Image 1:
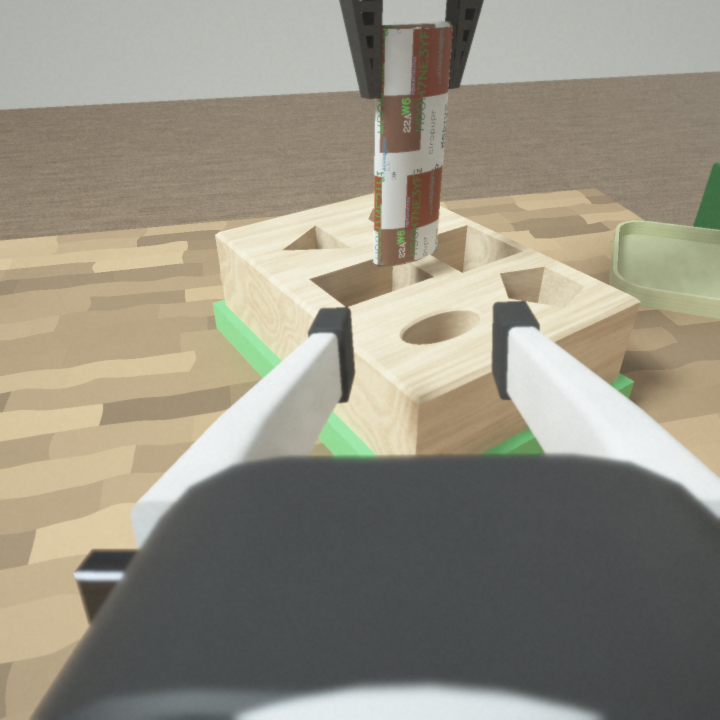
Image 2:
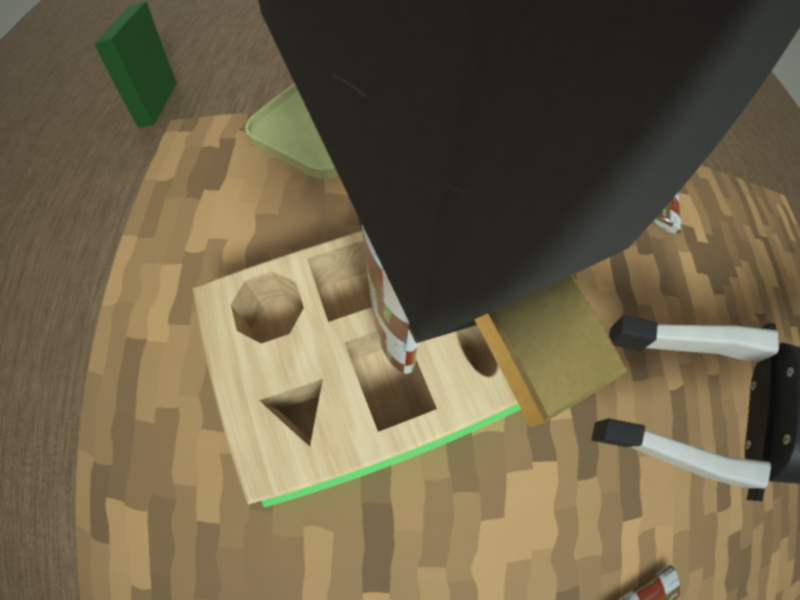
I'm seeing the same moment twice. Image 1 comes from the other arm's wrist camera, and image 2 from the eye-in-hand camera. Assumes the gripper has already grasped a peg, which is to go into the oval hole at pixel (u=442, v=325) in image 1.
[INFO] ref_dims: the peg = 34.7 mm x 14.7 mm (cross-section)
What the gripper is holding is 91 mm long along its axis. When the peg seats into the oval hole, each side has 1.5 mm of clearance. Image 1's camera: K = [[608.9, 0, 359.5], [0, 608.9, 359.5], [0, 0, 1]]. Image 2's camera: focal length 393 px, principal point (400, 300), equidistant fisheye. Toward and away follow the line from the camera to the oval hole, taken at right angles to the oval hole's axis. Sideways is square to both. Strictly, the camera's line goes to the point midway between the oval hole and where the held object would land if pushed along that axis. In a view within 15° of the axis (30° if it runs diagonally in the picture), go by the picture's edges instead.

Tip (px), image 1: (405, 256)
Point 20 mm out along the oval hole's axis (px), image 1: (445, 280)
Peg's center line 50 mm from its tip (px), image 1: (410, 139)
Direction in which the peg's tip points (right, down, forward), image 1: [0.00, 0.85, 0.53]
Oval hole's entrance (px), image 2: (477, 342)
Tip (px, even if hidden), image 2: (394, 341)
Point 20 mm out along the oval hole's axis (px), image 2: (487, 330)
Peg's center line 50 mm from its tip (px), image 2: (394, 299)
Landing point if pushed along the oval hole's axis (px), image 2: (393, 346)
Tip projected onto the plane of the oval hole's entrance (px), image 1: (404, 276)
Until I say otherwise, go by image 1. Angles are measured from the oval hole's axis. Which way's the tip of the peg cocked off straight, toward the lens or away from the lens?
Toward
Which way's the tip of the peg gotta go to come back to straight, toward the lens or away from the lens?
Away
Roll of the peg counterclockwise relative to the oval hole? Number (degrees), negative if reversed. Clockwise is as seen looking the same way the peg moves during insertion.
2.2
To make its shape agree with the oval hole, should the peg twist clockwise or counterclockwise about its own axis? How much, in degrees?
Clockwise, 2.2°
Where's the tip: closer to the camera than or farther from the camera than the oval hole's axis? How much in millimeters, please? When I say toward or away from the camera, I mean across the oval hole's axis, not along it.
Farther, 39.9 mm
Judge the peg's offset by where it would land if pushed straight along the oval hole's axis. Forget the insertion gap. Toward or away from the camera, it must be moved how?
Toward the camera
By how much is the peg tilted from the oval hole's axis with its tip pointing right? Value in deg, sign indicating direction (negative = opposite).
0.0
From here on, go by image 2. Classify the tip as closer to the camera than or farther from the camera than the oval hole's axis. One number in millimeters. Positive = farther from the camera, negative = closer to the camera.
-24.1
